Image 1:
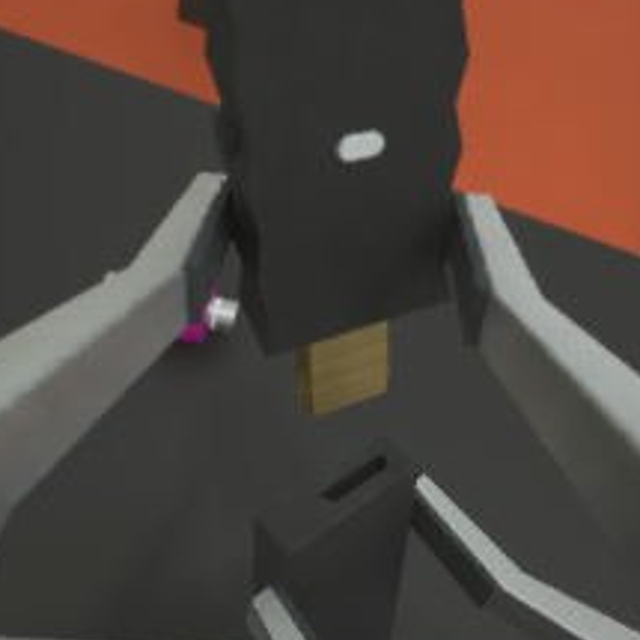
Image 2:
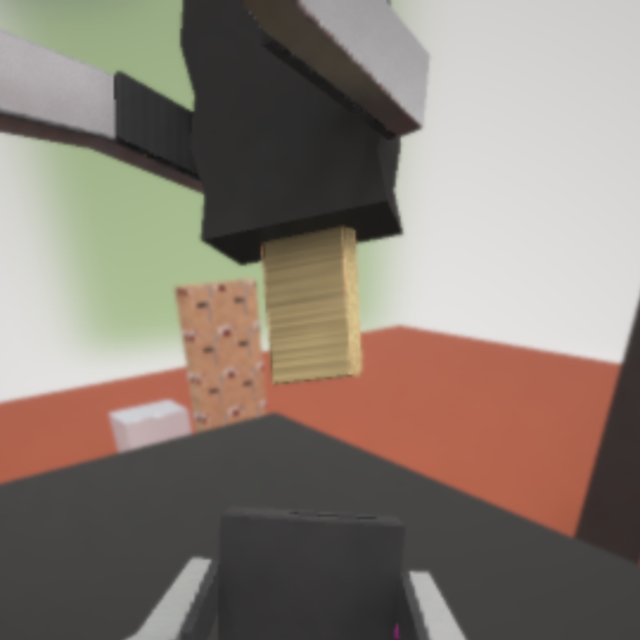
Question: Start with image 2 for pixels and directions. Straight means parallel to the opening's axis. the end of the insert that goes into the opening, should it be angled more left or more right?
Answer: left
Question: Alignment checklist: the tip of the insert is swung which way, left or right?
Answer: right
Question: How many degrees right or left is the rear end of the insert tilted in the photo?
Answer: 7° left.
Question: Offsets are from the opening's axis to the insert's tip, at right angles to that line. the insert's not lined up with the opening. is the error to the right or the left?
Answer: to the left
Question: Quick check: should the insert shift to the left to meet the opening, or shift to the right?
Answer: It should shift to the right.
